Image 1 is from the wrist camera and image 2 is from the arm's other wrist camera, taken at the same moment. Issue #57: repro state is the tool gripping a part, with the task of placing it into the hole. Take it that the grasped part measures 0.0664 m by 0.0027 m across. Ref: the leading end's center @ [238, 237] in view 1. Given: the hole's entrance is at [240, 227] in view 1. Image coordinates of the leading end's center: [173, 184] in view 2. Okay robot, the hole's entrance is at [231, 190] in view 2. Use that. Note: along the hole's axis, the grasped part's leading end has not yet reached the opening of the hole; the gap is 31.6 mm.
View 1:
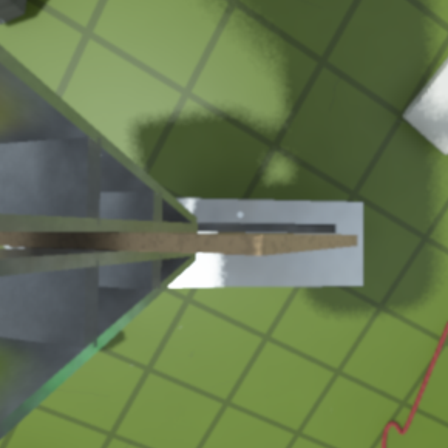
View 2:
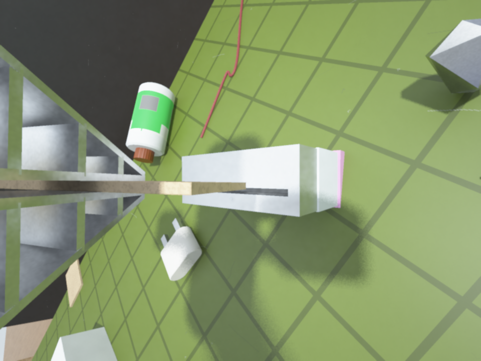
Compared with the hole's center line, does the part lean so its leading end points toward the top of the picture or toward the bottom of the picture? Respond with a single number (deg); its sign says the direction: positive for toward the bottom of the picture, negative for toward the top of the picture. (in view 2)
0
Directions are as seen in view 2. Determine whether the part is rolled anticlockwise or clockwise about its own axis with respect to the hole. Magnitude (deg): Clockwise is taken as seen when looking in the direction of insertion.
clockwise, 1°
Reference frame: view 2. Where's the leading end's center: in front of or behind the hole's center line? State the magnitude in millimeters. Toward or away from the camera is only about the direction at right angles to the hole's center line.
behind, 5.2 mm
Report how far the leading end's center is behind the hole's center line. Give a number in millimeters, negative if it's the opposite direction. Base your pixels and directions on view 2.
5.2
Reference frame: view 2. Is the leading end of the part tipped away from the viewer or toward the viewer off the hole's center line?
away
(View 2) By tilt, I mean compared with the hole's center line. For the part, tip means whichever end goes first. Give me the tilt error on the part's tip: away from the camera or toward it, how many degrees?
Away from the camera, 23°
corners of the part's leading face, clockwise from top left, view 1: [140, 231], [357, 234], [357, 246], [140, 240]
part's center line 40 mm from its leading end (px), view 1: [93, 239]
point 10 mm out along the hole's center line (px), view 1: [234, 226]
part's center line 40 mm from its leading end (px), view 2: [86, 185]
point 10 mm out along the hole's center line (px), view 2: [217, 191]
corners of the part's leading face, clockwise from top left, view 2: [113, 180], [245, 182], [245, 189], [113, 185]
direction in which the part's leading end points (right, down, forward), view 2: [0.29, 0.01, 0.96]
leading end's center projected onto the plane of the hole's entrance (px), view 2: [223, 182]
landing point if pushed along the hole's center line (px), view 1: [256, 239]
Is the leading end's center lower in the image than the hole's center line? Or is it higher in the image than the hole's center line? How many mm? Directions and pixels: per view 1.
lower, 4.1 mm
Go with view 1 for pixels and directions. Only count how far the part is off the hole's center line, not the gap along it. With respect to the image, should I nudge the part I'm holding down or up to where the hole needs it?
up
